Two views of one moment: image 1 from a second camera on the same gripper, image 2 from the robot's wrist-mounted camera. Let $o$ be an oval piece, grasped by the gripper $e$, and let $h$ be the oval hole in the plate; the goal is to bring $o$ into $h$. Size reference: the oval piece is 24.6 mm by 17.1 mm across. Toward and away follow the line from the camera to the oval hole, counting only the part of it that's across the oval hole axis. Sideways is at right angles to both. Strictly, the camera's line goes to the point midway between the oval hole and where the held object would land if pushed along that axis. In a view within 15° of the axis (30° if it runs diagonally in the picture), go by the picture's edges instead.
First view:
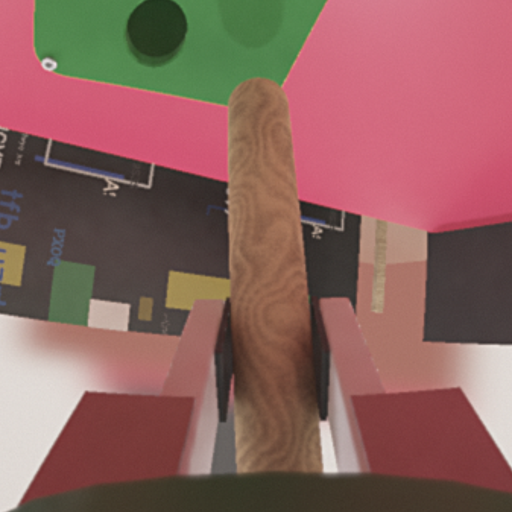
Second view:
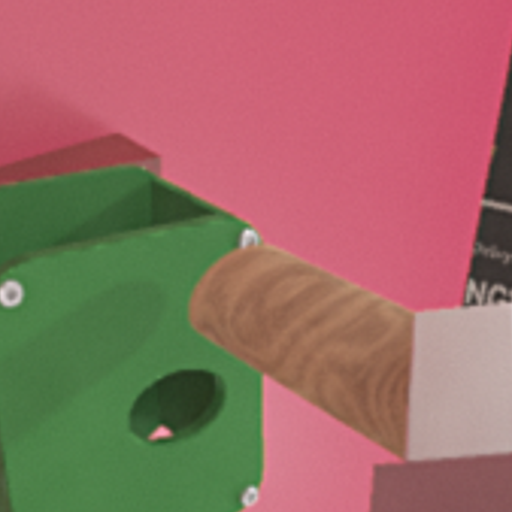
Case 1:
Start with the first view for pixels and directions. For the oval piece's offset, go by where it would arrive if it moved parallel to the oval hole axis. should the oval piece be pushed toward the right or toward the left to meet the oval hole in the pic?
toward the left
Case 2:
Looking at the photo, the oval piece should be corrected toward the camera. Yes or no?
Yes
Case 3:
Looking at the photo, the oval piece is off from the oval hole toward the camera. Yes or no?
No
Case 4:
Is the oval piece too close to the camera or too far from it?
Too far
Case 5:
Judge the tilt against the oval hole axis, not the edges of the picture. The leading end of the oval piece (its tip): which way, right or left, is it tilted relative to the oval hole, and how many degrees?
Left, 2°
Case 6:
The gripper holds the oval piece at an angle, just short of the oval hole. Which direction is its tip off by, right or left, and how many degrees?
Left, 2 degrees
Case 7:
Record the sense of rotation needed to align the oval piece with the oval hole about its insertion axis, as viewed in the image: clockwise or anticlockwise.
clockwise
